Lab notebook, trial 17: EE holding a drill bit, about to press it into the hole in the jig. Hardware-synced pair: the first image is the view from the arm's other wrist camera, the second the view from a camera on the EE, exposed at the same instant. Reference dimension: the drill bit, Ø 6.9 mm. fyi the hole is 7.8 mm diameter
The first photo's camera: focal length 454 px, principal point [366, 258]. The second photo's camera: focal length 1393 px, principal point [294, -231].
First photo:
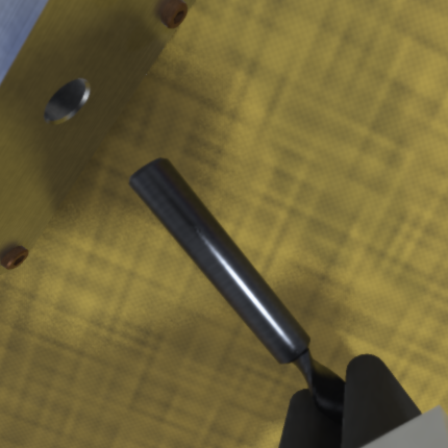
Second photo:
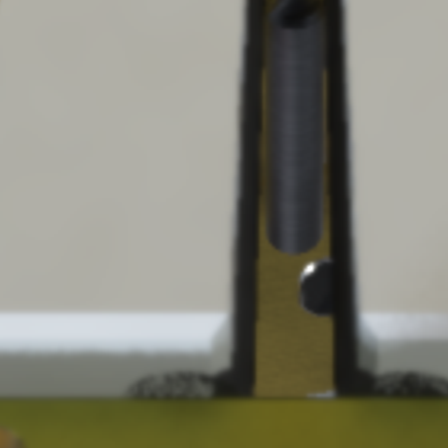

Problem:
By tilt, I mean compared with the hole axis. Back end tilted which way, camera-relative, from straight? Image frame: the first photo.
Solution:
Away from the camera.
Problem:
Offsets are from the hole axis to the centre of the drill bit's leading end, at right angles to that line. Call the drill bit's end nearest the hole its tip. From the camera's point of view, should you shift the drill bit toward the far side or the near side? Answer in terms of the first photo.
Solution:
The far side
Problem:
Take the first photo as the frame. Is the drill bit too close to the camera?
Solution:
Yes.
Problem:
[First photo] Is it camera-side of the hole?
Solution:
Yes.
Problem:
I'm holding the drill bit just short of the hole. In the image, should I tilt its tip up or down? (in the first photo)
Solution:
Down
